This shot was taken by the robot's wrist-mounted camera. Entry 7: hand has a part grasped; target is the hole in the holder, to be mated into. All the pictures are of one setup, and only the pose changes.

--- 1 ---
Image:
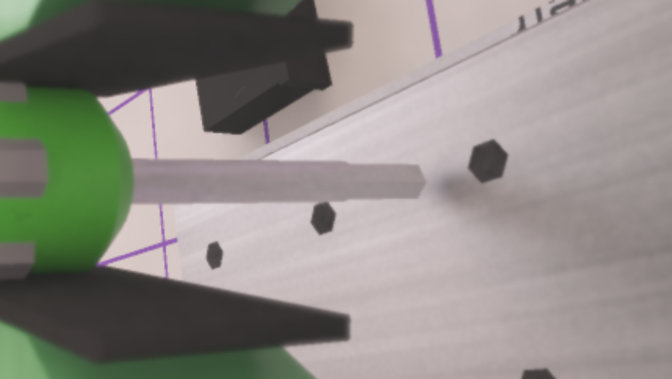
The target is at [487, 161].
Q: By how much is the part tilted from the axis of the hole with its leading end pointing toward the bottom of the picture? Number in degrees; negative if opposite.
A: -3
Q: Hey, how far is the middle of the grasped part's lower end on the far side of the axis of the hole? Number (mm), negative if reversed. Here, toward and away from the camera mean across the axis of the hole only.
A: 7.1
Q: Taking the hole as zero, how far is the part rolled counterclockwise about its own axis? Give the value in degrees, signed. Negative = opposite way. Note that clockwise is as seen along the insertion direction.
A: -17
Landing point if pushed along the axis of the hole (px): [426, 182]

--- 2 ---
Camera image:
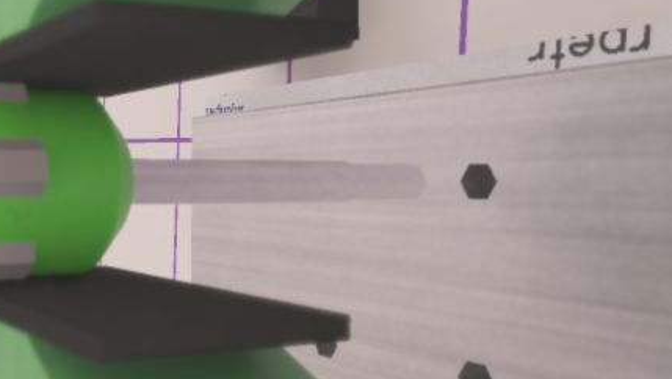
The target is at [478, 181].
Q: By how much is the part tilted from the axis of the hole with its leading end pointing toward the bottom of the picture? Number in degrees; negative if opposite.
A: 0
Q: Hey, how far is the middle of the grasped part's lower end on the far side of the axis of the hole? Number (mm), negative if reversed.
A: 0.0
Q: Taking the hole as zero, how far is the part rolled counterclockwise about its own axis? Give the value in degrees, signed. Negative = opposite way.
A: 0
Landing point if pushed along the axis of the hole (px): [478, 181]

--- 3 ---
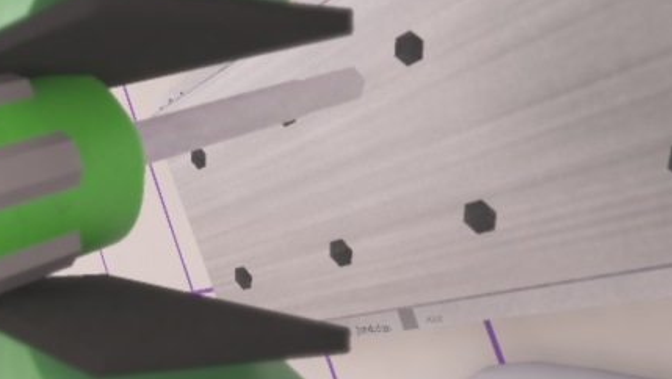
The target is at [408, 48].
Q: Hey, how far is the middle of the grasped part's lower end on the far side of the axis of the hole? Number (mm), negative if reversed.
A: -2.4
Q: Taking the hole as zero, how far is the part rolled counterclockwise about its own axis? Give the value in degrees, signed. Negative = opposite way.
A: -14
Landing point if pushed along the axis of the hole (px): [429, 63]

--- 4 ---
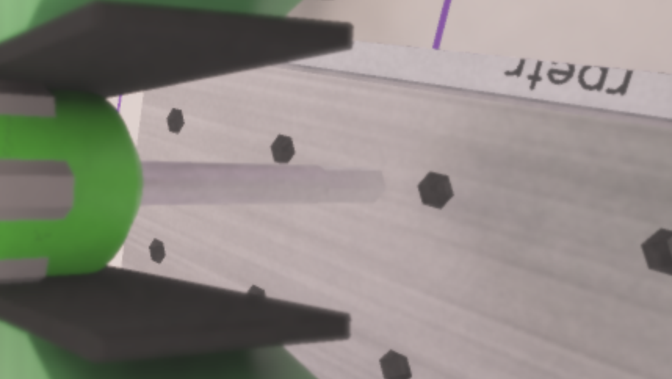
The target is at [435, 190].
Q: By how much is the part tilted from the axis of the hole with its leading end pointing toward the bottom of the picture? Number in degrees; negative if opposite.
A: 2
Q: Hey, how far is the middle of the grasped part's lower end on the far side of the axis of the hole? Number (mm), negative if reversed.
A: 3.1
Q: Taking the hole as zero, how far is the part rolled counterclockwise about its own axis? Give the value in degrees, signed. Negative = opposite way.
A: 2
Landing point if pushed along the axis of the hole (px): [410, 182]

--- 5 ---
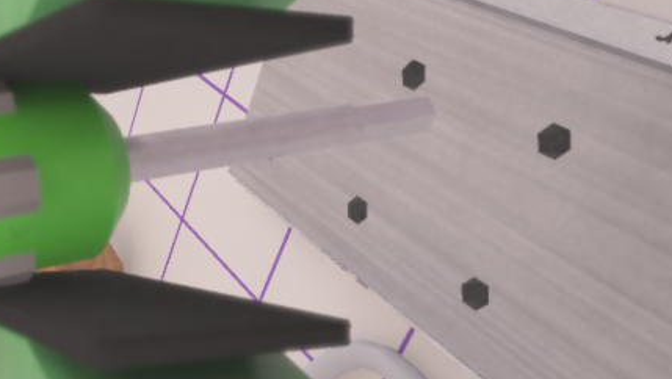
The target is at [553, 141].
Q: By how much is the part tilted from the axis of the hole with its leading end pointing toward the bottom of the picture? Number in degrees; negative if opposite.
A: -9
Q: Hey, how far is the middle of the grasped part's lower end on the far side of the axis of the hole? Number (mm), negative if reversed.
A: -4.0
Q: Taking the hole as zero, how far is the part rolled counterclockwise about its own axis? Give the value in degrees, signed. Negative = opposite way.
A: 18
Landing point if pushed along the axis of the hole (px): [589, 119]

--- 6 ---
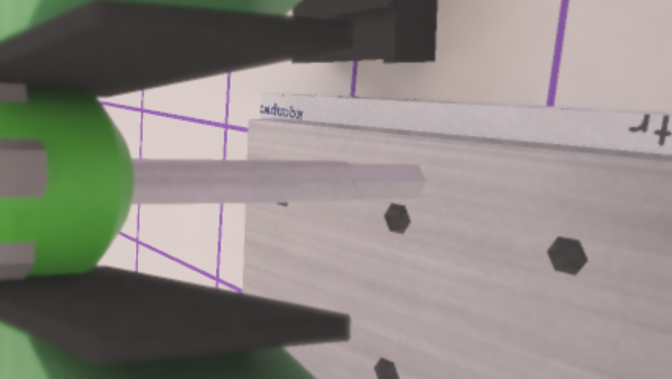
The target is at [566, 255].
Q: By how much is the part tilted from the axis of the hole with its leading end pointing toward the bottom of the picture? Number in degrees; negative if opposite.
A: 4
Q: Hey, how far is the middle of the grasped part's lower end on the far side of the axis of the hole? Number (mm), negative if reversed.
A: 2.9
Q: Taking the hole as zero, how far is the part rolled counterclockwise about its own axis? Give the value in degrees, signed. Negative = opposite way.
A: 8
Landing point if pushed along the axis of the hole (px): [525, 170]

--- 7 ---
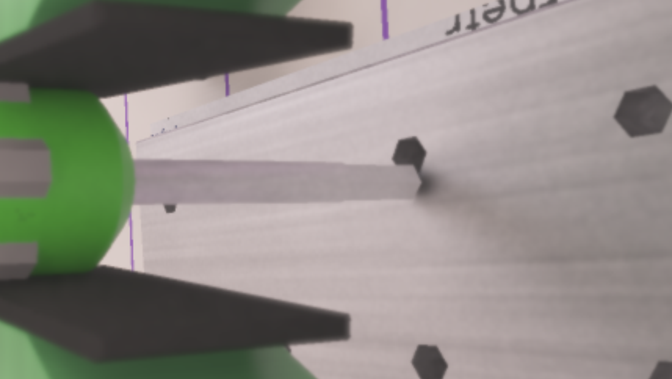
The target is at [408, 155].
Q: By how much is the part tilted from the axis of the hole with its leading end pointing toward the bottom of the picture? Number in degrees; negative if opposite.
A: 0
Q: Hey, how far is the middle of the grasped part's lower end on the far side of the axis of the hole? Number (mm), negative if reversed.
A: -0.5
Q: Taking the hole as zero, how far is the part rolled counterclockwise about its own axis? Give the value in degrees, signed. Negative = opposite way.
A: -7
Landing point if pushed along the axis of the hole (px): [412, 182]
